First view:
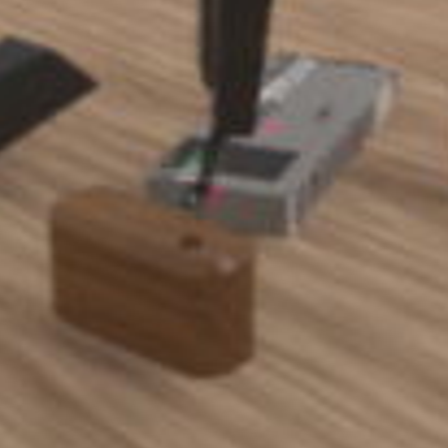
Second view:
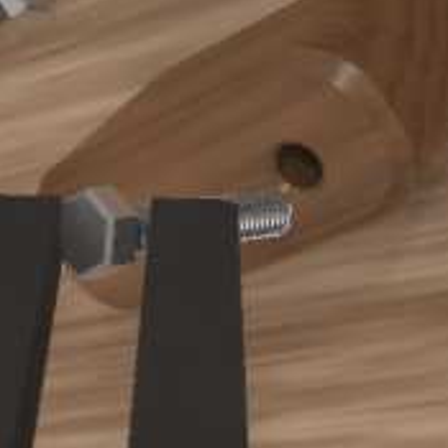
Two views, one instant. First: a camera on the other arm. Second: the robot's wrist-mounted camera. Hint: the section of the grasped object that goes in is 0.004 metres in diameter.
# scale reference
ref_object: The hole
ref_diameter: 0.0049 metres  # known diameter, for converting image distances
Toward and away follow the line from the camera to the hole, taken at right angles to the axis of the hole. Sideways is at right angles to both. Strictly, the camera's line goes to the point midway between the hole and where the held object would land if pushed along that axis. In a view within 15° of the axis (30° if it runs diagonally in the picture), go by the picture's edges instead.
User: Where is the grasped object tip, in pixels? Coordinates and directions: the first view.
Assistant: [198, 201]
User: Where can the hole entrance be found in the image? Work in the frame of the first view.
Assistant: [189, 240]
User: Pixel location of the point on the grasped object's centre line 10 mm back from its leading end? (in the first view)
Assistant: [213, 149]
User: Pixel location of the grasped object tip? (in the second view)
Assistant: [275, 213]
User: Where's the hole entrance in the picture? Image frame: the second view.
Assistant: [295, 169]
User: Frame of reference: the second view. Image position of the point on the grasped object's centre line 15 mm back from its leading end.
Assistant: [150, 227]
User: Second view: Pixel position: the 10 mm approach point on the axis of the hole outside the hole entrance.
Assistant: [247, 224]
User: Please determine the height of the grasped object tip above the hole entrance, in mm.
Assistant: 9.1
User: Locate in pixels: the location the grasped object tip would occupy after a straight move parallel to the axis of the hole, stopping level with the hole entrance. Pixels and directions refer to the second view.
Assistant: [318, 163]
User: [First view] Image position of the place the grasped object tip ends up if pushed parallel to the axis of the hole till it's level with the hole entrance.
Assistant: [199, 245]
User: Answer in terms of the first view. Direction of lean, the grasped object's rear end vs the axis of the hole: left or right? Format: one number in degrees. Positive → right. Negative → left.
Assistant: 16
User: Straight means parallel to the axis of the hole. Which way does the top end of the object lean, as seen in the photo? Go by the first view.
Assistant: Right
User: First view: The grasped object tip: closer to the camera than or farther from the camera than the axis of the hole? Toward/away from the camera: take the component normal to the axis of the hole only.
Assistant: Closer
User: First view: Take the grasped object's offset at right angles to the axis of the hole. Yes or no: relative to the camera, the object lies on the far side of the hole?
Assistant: No
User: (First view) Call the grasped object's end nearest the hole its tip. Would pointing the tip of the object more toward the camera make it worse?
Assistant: Yes
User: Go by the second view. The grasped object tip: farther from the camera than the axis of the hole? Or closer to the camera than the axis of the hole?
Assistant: Closer
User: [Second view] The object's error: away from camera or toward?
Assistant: Toward the camera.
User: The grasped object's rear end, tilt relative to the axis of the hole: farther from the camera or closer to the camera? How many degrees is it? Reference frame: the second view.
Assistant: 8° closer
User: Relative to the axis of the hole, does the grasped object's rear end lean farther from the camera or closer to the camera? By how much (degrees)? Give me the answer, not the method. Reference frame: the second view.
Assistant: 8° closer
